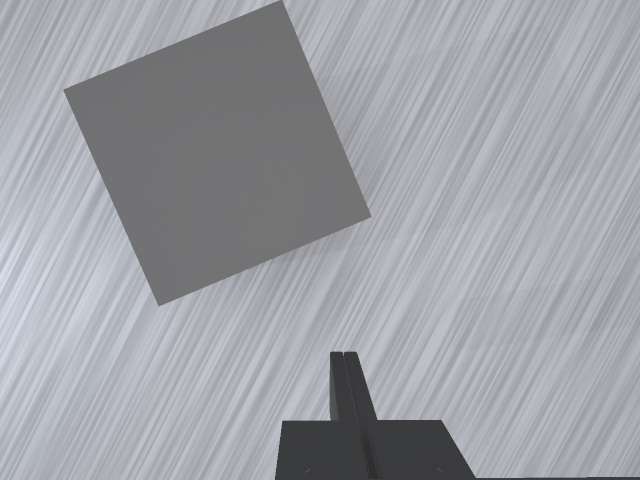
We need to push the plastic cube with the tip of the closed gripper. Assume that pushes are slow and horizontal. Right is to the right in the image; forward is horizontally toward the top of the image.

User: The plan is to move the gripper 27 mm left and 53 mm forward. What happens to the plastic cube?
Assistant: It slides along with almost no turn.
